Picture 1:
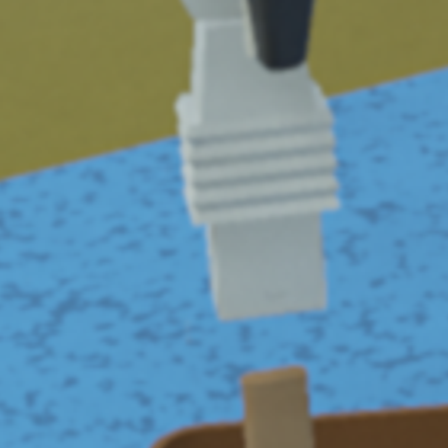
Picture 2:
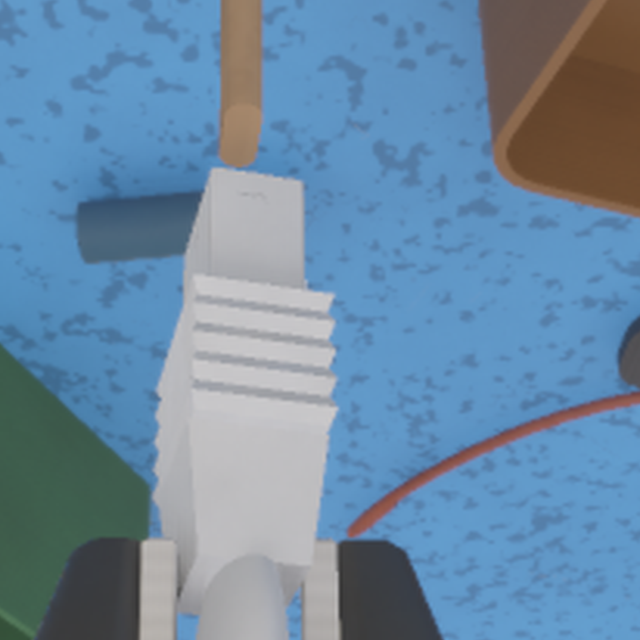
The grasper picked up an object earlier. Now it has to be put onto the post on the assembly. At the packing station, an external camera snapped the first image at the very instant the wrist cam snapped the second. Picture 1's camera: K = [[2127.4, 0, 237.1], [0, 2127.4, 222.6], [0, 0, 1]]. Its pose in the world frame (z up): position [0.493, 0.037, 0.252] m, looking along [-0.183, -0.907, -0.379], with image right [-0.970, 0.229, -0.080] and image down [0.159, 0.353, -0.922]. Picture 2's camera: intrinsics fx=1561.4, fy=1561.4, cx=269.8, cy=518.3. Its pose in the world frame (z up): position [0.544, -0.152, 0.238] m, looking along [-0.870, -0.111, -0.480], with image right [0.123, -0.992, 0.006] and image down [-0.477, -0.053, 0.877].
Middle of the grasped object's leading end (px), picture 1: [269, 303]
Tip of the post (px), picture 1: [274, 374]
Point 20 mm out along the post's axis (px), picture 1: [259, 199]
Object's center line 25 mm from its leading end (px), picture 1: [251, 76]
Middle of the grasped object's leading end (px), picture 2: [242, 219]
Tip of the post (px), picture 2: [240, 136]
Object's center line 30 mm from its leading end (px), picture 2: [240, 566]
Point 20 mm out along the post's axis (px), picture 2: [239, 343]
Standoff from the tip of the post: 8.3 mm
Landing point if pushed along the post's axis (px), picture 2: [242, 137]
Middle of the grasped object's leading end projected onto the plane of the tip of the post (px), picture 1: [275, 373]
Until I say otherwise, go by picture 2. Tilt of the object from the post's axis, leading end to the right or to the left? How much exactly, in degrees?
Right, 0.1°
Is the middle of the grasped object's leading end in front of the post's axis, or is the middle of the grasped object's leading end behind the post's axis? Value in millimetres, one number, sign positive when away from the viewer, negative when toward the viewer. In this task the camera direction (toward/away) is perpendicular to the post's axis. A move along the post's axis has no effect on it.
0.2
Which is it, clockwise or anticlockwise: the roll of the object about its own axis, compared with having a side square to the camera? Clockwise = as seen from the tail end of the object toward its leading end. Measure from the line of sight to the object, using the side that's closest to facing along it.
Clockwise
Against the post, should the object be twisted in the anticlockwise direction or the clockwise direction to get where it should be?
anticlockwise
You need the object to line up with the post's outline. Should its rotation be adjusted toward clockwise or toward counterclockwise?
It should be adjusted toward counterclockwise.
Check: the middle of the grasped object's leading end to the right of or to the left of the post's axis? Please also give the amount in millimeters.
Right, 0.1 mm
